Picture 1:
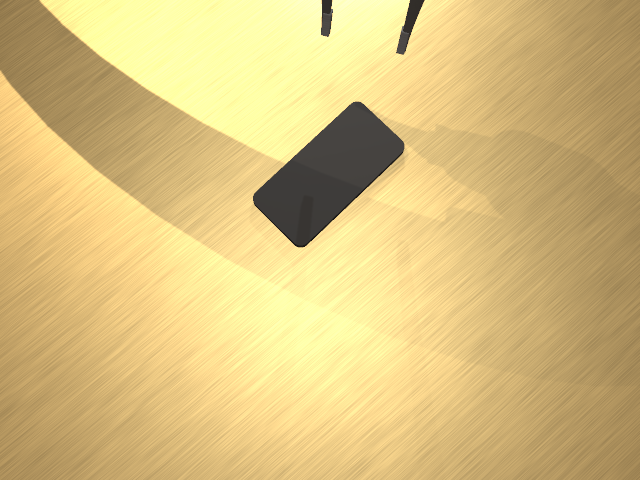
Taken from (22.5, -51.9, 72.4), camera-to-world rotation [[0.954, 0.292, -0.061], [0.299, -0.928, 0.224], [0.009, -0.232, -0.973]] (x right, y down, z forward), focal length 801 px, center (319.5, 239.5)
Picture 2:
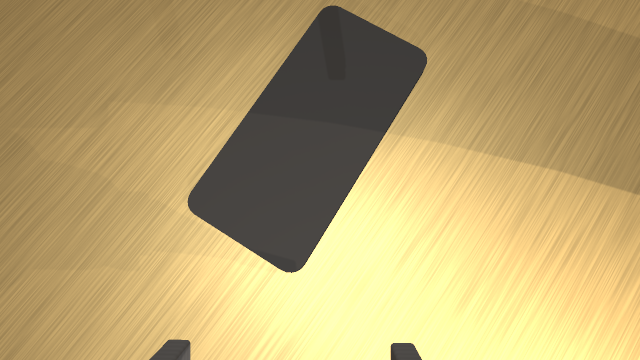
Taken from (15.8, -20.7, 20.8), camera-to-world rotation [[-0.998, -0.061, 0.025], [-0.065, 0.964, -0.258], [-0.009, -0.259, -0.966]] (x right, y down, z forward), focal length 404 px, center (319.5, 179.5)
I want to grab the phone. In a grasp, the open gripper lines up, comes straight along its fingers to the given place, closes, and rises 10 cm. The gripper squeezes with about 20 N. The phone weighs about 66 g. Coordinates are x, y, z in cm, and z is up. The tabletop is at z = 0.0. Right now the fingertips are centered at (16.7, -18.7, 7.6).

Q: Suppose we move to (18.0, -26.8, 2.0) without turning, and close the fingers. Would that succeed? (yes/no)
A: no
